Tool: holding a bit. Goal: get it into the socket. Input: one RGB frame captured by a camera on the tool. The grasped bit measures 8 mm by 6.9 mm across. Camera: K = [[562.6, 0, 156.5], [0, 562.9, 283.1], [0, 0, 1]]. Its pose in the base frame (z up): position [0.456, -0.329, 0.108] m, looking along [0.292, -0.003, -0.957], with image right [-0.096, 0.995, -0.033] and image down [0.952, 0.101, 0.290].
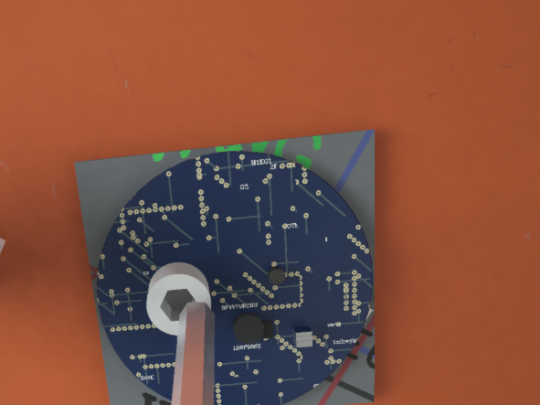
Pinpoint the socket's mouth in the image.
(178, 305)
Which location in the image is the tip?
(197, 313)
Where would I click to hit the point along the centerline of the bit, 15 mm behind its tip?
(194, 357)
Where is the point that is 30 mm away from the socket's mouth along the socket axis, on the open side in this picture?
(179, 358)
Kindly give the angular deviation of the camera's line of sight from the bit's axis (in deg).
38
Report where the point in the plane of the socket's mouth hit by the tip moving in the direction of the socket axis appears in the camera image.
(196, 310)
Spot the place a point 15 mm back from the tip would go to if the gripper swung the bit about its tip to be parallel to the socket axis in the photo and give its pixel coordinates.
(199, 338)
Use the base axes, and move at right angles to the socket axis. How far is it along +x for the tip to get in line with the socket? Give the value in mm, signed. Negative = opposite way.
-0.7
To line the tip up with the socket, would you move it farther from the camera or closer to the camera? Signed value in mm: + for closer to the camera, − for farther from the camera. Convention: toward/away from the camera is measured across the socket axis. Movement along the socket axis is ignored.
+1.5
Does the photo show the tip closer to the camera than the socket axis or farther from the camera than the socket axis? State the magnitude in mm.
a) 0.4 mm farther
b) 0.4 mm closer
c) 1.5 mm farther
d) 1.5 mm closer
c
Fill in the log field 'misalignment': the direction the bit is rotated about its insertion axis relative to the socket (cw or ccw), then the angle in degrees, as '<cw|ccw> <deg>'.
cw 3
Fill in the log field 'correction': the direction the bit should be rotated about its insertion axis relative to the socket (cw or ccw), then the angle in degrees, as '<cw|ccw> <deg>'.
ccw 3
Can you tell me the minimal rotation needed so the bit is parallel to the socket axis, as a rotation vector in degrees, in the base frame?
[-2, -18, 0]
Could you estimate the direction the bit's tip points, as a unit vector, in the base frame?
[-0.31, 0.03, -0.95]
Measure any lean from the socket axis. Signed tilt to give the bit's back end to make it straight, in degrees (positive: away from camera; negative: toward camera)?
-18°
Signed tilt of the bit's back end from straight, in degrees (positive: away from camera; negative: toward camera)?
+18°
